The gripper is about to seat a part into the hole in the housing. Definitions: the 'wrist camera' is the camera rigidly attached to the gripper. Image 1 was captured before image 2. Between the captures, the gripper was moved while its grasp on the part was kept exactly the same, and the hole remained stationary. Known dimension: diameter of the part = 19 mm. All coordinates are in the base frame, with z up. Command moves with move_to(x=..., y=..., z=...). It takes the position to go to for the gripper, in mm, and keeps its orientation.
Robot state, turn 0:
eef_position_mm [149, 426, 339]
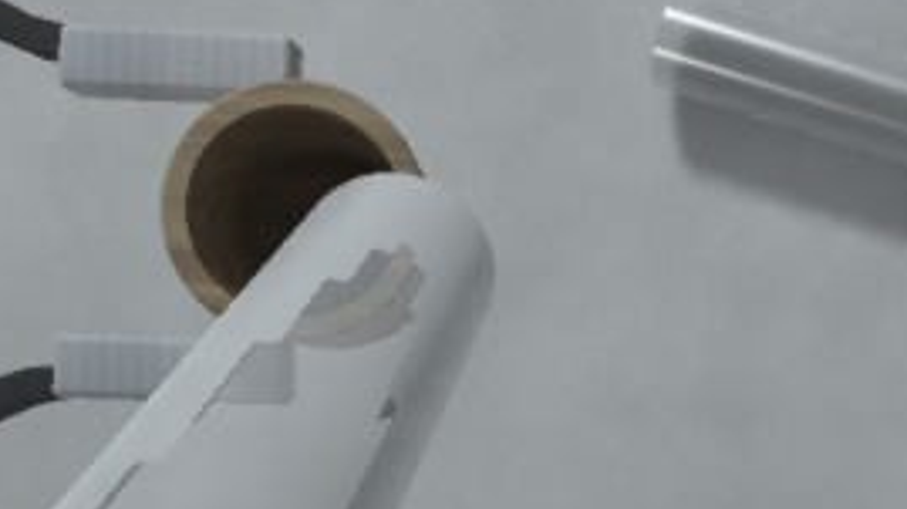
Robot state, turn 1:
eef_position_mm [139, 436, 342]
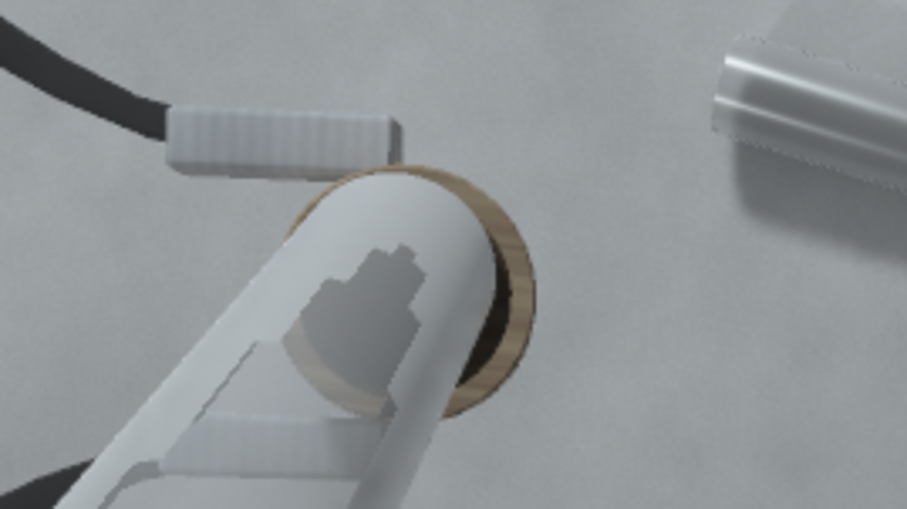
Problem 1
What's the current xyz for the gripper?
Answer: [139, 436, 342]
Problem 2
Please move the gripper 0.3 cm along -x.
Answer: move_to(x=136, y=436, z=342)
